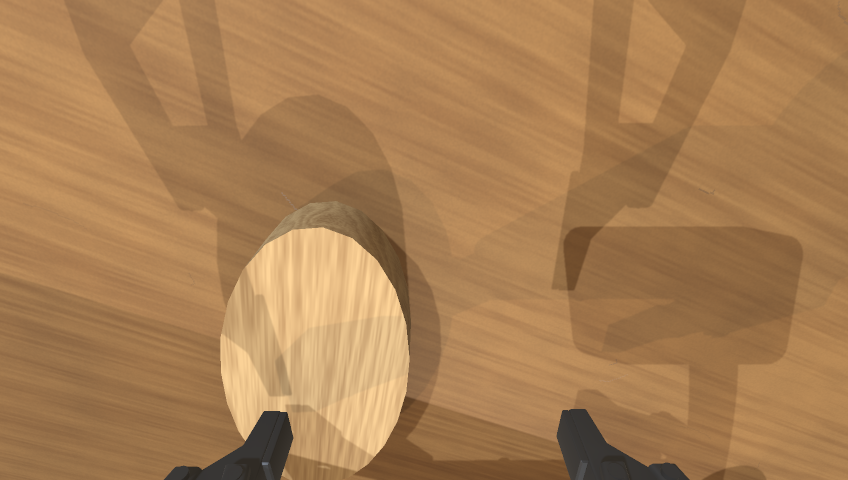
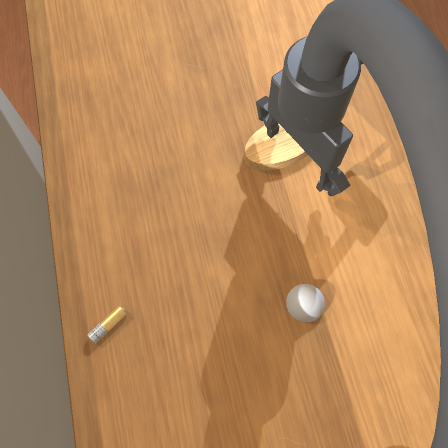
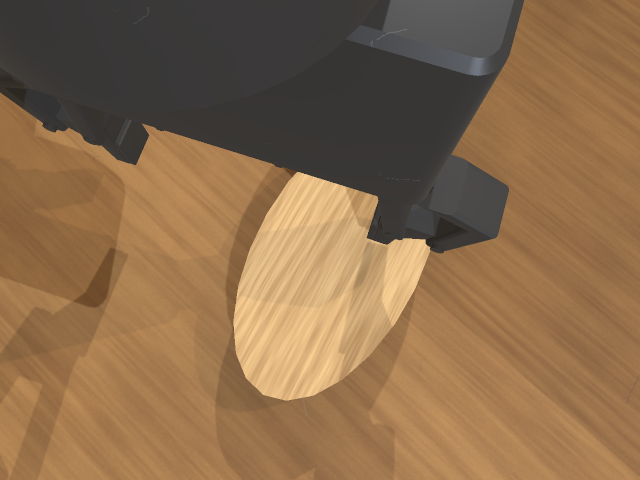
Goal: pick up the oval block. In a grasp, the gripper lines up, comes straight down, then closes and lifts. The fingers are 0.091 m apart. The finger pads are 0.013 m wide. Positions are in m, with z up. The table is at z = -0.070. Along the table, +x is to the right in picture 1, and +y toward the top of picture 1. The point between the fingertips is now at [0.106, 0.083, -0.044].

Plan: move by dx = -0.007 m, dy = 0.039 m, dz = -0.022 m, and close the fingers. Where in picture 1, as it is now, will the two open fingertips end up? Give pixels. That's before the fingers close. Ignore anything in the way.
[271, 292] and [536, 291]

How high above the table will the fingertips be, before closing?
0.005 m

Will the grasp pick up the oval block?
No.

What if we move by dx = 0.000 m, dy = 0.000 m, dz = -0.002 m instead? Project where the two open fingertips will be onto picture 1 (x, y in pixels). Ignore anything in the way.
[293, 418] and [556, 416]

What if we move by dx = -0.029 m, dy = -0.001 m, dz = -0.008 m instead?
[215, 408] and [469, 406]

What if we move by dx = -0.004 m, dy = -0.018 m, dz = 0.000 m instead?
[288, 457] and [540, 456]

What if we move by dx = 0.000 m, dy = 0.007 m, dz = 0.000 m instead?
[287, 411] and [561, 409]

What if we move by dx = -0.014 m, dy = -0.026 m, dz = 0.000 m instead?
[264, 471] and [510, 470]

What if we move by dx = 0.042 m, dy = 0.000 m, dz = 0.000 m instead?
[415, 424] and [683, 422]

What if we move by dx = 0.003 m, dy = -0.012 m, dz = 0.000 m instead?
[303, 447] and [560, 446]
